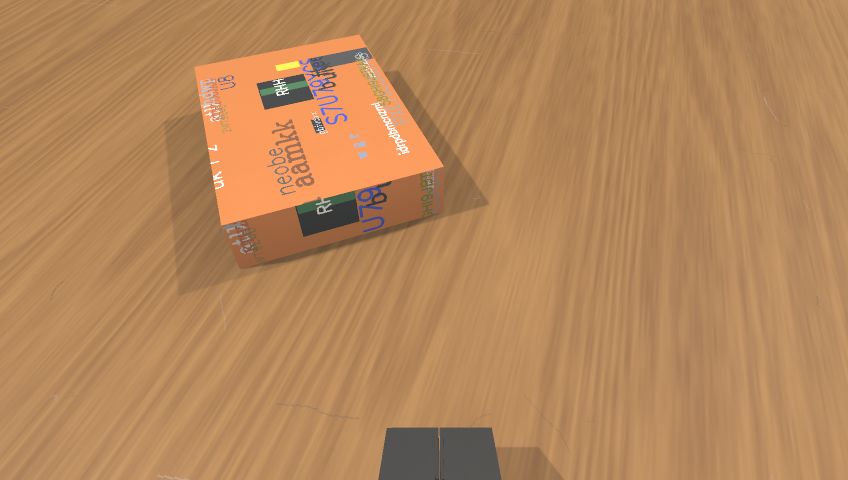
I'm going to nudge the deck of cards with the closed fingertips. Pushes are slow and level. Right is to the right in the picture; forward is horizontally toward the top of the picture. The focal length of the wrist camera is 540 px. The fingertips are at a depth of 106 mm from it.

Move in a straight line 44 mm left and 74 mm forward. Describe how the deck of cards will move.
It slides, and turns clockwise by about 10° (seen from above).
